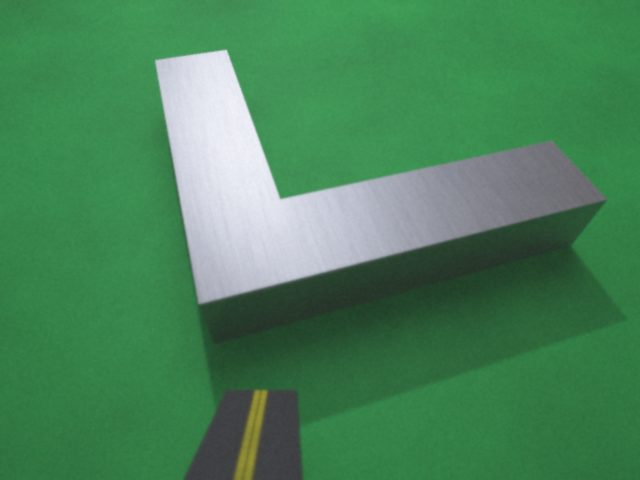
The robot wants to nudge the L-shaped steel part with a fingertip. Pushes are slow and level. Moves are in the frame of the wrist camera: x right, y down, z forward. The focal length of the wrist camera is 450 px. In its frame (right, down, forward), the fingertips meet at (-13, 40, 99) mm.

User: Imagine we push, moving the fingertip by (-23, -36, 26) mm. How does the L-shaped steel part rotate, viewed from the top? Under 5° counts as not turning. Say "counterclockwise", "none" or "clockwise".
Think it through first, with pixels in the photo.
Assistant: The push goes from (261, 421) to (190, 256).
In the photo, it goes mostly up.
The center of mass is at (315, 195).
The push's line passes left of the center of mass.
Pushing up, left of the center of mass, turns it clockwise.
Answer: clockwise

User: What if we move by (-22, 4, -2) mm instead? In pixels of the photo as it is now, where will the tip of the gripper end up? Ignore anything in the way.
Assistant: (157, 442)
